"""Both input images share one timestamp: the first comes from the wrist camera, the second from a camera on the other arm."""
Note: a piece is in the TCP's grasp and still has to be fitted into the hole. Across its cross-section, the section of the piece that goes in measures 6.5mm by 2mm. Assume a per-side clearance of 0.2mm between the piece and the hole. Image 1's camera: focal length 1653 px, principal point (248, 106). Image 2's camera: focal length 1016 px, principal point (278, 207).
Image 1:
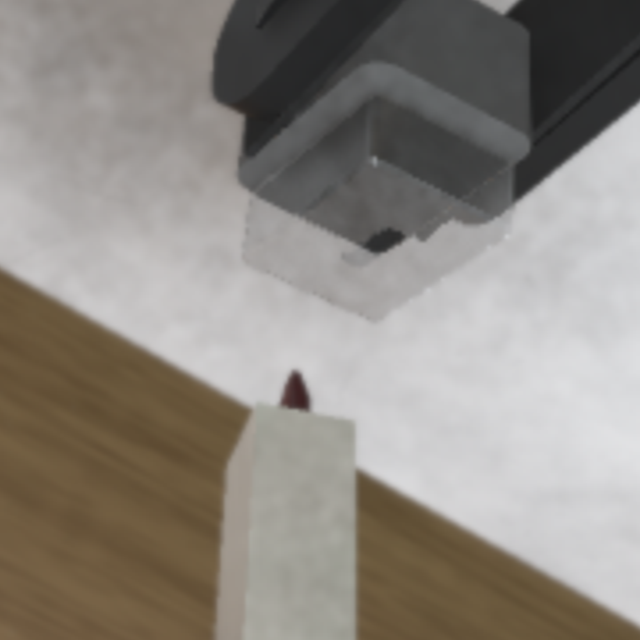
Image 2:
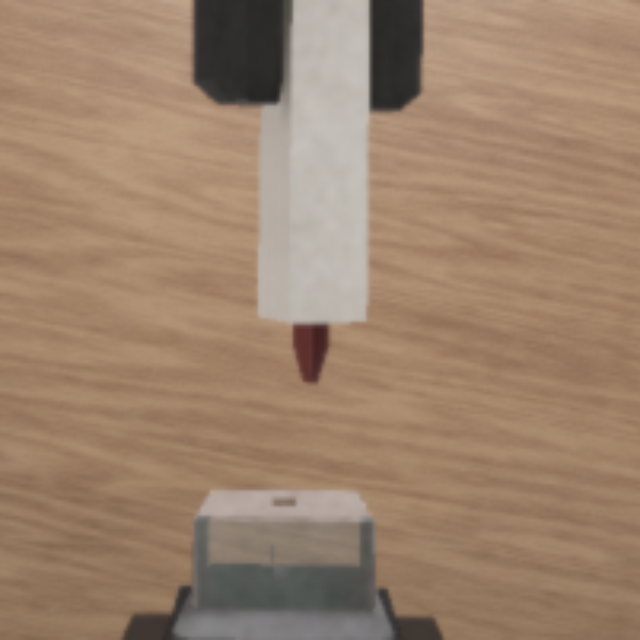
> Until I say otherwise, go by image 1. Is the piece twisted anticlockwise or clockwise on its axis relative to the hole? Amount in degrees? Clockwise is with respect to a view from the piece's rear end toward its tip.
anticlockwise, 19°
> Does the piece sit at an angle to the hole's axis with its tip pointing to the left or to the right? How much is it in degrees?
left, 3°
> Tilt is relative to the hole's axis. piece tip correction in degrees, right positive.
3
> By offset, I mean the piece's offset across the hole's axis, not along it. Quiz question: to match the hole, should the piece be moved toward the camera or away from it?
Toward it
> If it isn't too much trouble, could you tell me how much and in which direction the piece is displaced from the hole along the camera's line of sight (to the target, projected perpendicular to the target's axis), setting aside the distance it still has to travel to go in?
4.6 mm away from the camera
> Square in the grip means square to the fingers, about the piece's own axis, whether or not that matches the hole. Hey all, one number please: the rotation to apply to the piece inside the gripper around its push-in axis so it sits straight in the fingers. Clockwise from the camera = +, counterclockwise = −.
-14°
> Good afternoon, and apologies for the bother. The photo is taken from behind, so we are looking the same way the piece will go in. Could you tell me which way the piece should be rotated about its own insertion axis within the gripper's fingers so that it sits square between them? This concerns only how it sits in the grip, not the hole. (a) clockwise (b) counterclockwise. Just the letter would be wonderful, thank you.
b
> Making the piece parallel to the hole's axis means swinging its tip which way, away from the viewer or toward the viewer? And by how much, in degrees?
toward, 5°
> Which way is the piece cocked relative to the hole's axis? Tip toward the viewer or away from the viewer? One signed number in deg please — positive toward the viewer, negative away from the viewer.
-5
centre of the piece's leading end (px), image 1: (292, 379)
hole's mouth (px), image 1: (373, 248)
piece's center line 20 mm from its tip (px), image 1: (284, 597)
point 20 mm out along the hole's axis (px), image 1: (358, 457)
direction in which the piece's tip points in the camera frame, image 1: [0.05, -0.71, 0.70]
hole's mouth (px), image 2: (284, 502)
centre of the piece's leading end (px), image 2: (309, 382)
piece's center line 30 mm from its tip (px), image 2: (313, 90)
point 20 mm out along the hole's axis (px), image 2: (286, 288)
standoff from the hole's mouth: 11.0 mm
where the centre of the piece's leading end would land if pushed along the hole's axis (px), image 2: (309, 493)
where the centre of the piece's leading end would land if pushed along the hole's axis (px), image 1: (303, 271)
